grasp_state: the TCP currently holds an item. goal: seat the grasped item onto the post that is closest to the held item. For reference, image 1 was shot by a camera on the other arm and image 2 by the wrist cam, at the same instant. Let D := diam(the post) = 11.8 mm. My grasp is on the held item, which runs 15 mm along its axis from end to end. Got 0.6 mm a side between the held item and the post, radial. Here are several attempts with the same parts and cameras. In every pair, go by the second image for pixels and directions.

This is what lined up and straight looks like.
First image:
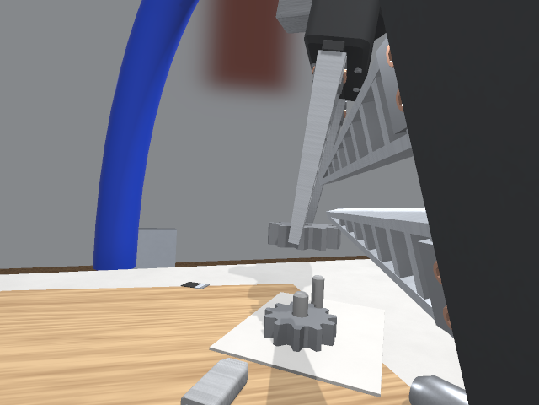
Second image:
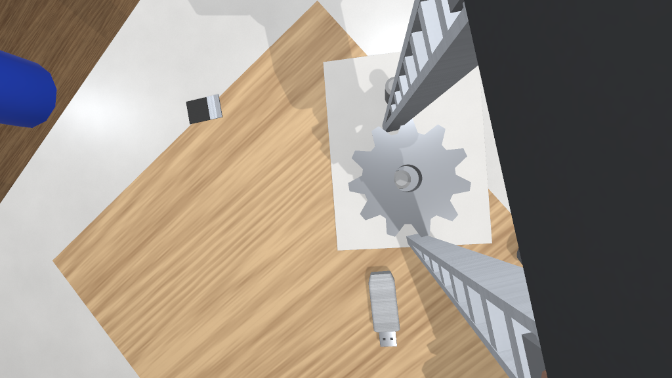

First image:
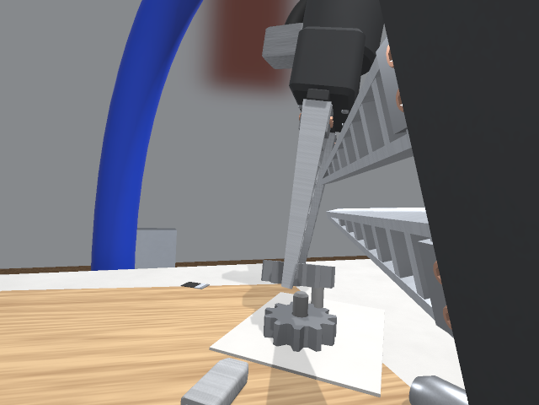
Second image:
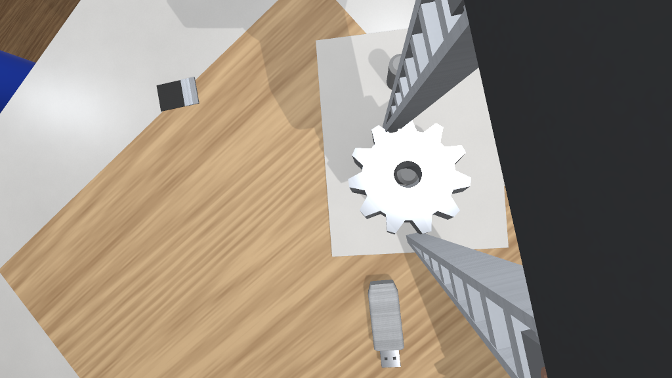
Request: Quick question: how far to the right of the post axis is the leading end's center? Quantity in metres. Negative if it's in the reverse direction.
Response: -0.002

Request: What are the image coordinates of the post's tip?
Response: (408, 173)

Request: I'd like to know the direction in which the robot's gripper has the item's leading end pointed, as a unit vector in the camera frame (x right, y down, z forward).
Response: [0.15, 0.18, 0.97]

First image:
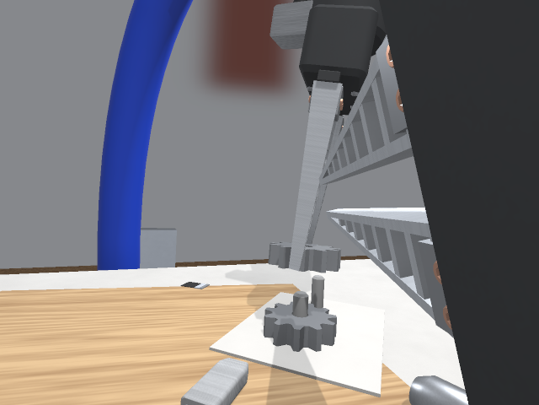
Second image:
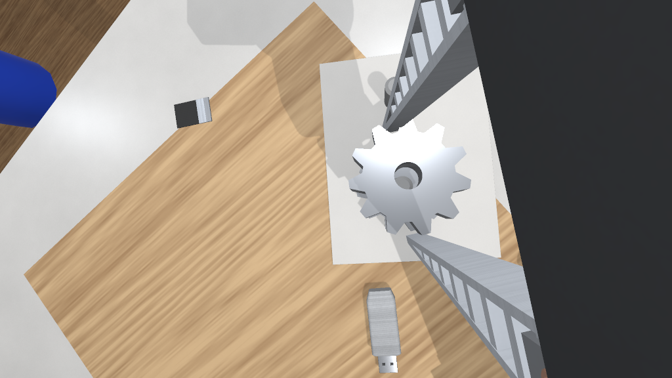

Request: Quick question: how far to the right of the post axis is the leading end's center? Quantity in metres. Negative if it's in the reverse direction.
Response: 0.000

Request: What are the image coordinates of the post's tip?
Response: (402, 186)

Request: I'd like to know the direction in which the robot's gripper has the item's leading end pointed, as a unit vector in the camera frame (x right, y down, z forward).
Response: [0.13, 0.09, 0.99]

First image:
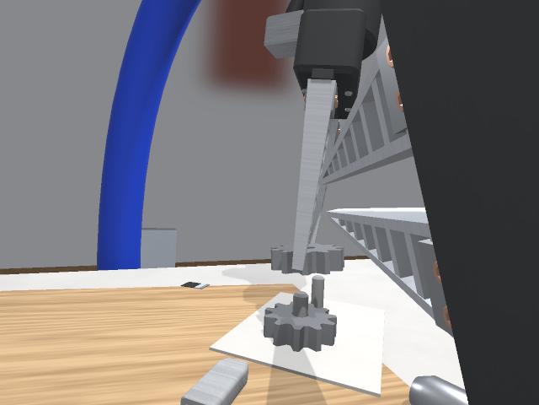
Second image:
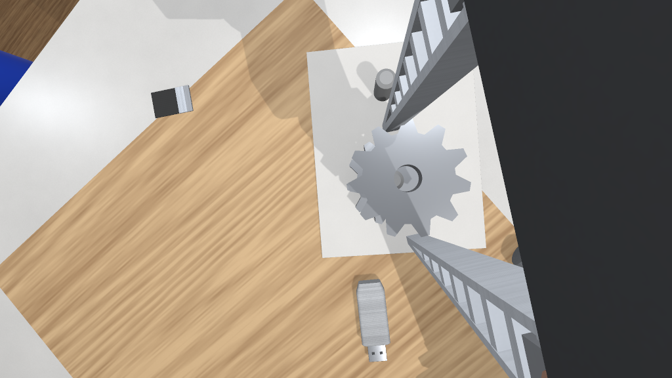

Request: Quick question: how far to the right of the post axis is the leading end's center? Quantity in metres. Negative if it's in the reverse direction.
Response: 0.004

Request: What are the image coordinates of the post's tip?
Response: (394, 180)

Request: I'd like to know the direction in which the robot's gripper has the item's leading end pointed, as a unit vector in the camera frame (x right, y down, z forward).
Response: [0.15, -0.02, 0.99]

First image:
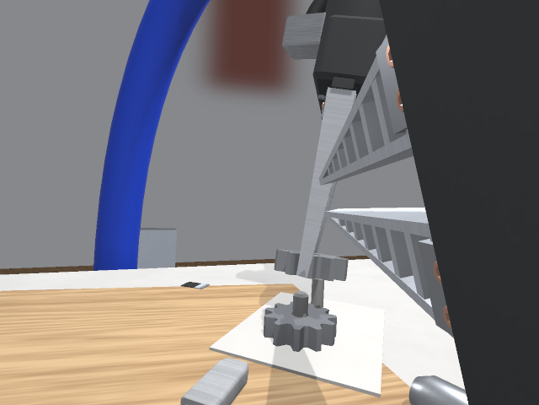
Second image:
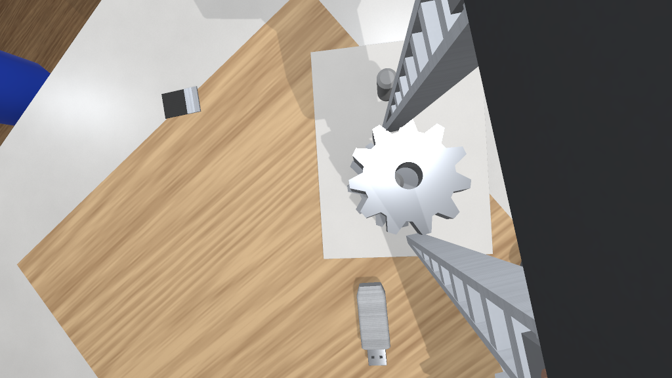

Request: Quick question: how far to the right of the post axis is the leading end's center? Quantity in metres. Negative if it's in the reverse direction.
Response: 0.006

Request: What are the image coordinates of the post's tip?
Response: (393, 182)

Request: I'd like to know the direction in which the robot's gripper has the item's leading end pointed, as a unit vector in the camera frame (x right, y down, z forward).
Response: [0.11, 0.11, 0.99]
